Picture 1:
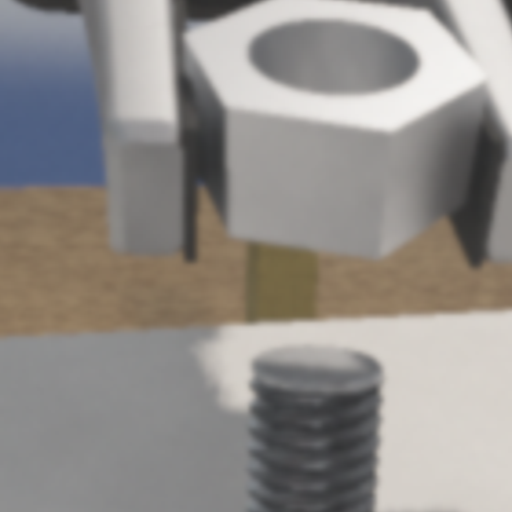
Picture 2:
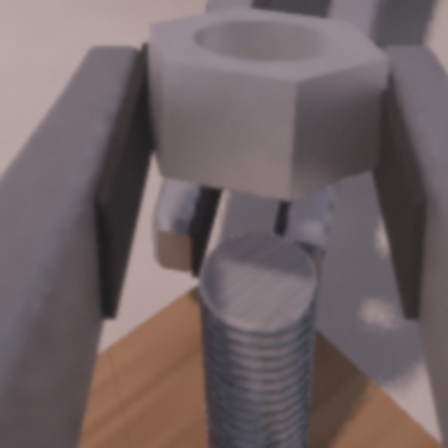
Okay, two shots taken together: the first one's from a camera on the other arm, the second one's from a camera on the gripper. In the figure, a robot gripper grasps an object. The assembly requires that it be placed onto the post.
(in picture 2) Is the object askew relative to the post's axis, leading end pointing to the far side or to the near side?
Near side
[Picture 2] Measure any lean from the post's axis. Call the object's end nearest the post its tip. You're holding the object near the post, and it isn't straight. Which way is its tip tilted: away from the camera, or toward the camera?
toward
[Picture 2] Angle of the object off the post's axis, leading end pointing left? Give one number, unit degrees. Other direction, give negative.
3.0
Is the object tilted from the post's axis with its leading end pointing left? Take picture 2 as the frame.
Yes
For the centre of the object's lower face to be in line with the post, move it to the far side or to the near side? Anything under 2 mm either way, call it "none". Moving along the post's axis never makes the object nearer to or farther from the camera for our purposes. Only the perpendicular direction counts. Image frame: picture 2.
Near side
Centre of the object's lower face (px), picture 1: [328, 182]
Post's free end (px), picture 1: [317, 362]
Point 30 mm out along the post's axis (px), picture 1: [329, 82]
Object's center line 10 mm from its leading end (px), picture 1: [332, 91]
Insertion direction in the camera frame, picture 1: [-0.06, 0.91, 0.41]
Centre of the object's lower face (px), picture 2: [258, 147]
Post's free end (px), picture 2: [257, 275]
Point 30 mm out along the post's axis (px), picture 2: [258, 104]
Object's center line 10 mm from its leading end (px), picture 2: [263, 68]
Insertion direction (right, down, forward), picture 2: [0.00, 0.81, 0.58]
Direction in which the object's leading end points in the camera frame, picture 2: [-0.05, 0.97, 0.24]
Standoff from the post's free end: 20.4 mm
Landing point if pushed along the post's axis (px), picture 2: [258, 257]
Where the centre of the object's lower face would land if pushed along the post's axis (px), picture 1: [320, 370]
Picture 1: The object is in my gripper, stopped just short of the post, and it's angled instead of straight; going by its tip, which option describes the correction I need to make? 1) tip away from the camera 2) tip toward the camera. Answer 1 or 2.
2
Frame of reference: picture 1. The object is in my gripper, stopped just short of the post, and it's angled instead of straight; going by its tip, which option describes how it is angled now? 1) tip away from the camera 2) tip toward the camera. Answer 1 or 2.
1
